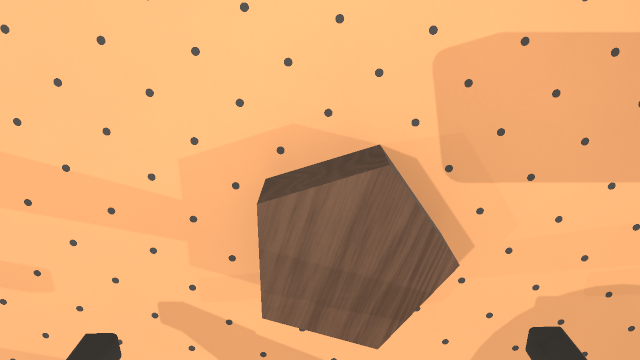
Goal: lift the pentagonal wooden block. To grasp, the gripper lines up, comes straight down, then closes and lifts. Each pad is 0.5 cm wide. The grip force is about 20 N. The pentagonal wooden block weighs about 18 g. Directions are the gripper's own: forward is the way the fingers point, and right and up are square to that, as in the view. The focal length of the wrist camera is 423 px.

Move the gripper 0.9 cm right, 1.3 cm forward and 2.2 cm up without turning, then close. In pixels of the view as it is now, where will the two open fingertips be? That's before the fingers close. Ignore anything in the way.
(162, 244) and (549, 238)

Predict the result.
It's held firmly, and lifts cleanly.

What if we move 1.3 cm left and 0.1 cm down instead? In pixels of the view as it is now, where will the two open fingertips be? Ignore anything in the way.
(71, 349) and (475, 343)

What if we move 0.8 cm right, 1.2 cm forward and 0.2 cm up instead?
(165, 308) and (537, 302)
